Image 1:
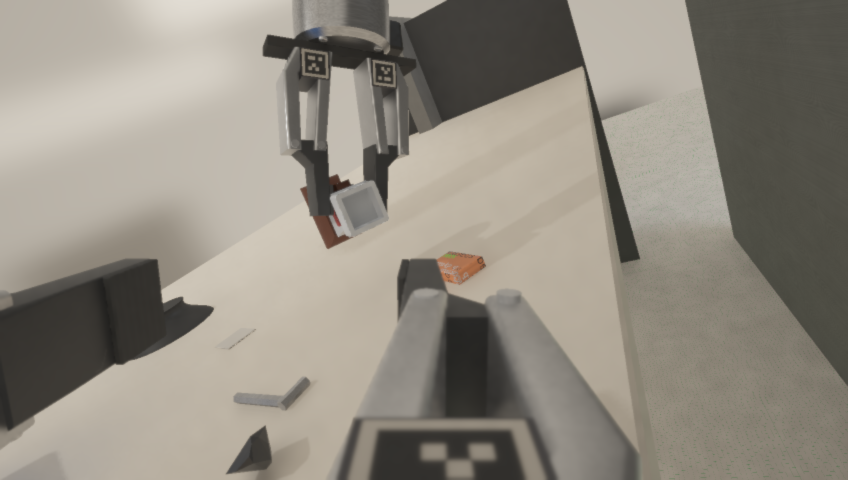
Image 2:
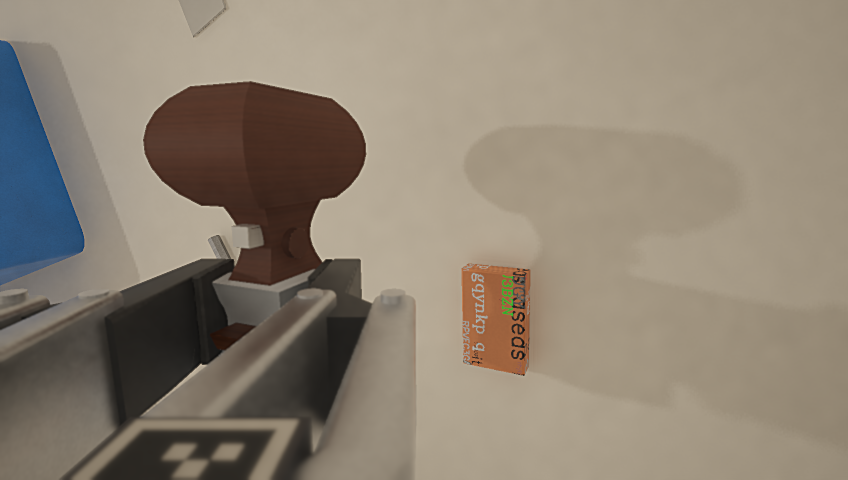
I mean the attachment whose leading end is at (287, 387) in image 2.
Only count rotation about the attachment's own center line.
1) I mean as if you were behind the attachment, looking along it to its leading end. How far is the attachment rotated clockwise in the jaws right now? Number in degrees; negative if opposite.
21.9

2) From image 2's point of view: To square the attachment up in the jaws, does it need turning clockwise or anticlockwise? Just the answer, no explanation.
anticlockwise

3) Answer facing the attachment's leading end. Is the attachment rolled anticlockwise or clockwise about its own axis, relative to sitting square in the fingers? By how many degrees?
anticlockwise, 21.9°

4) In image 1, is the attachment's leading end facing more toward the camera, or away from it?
toward

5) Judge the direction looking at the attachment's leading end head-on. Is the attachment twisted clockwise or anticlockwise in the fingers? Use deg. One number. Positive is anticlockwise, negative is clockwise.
21.9
